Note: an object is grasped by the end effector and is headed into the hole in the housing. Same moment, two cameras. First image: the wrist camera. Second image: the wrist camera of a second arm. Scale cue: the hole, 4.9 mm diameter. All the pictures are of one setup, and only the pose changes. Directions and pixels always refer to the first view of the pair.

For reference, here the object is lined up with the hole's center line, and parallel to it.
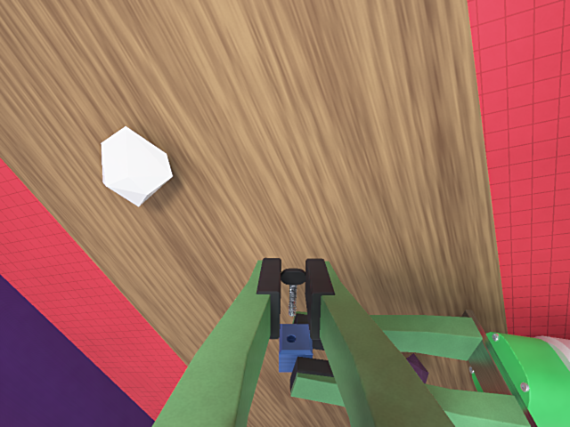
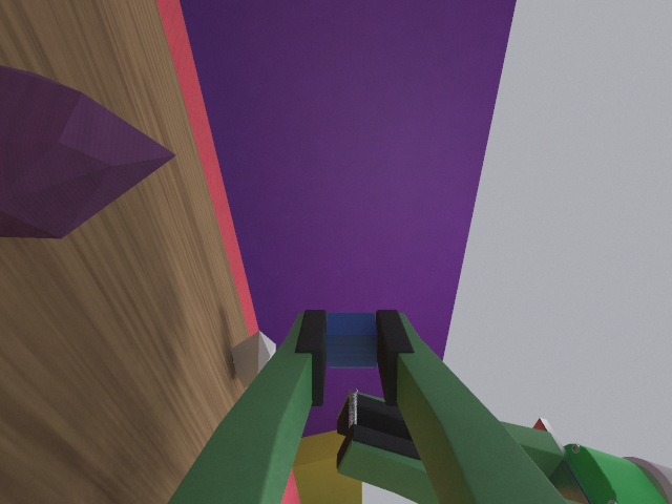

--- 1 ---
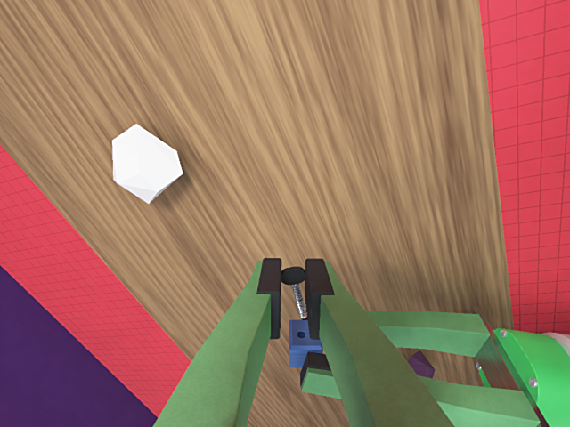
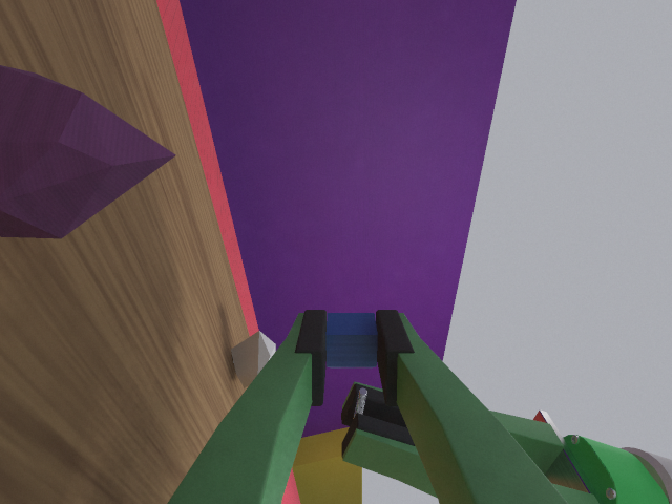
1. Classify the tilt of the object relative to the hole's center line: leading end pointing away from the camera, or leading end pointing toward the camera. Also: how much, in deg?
toward, 5.2°
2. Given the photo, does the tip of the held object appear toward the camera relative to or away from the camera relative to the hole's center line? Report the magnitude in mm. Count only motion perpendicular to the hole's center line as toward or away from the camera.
toward, 4.7 mm
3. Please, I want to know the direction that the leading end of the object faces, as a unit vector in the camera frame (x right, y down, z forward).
[0.22, 0.88, 0.41]
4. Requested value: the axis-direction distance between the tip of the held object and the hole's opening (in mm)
20.1 mm

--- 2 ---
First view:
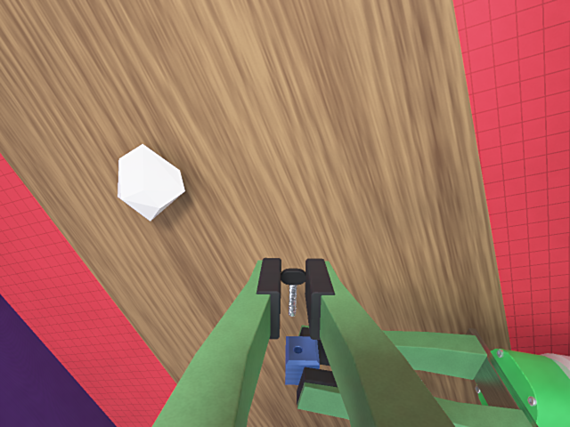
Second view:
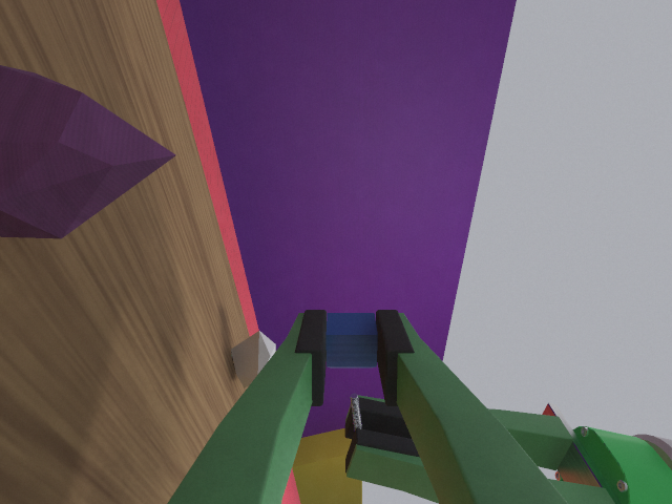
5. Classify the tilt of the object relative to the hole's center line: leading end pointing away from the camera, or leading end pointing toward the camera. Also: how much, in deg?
away, 6.4°
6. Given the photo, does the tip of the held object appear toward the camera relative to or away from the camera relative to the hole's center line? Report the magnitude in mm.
toward, 0.8 mm
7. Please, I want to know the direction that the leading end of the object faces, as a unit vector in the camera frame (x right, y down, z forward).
[-0.02, 0.85, 0.52]
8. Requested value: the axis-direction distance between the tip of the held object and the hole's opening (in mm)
26.3 mm

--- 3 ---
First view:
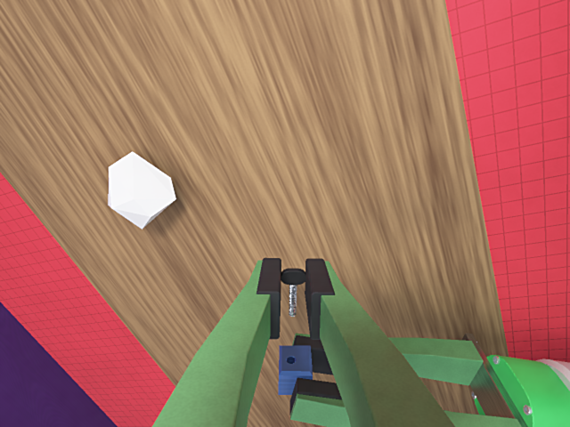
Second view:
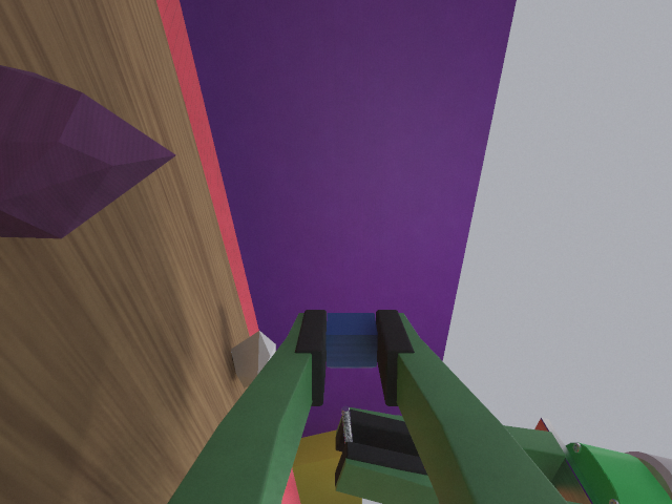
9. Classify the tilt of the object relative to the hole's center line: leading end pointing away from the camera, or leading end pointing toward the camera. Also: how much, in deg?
away, 4.7°
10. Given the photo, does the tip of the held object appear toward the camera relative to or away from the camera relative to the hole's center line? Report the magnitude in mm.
away, 3.5 mm
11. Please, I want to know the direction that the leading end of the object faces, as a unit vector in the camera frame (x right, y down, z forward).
[-0.01, 0.86, 0.51]
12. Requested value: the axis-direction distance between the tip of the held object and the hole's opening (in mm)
30.1 mm

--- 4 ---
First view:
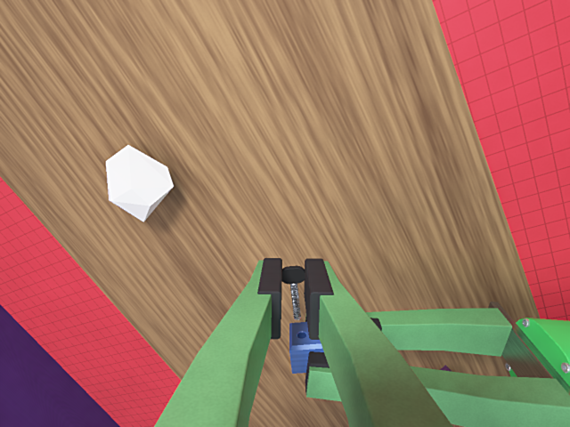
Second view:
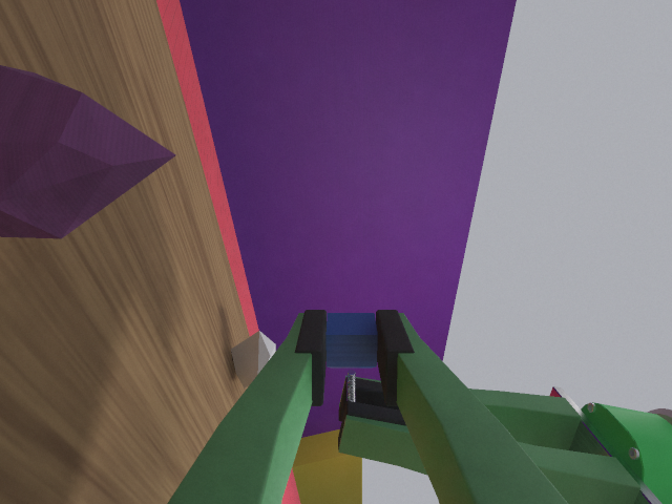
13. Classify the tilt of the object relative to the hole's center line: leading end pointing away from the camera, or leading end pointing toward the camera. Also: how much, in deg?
0.0°
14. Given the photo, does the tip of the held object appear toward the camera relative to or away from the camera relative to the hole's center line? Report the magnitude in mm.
away, 0.9 mm
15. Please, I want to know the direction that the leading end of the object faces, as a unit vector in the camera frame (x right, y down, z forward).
[0.10, 0.92, 0.37]
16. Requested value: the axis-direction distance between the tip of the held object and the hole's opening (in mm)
10.7 mm
